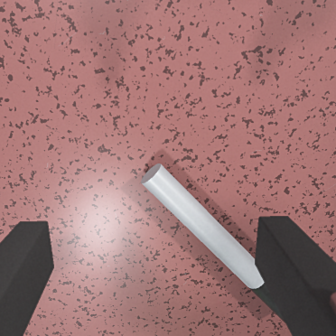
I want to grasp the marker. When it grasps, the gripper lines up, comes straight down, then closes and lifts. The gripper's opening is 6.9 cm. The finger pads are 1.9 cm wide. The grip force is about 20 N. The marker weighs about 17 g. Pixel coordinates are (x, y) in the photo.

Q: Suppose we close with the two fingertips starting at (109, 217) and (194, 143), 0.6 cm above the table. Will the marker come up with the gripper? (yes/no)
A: yes
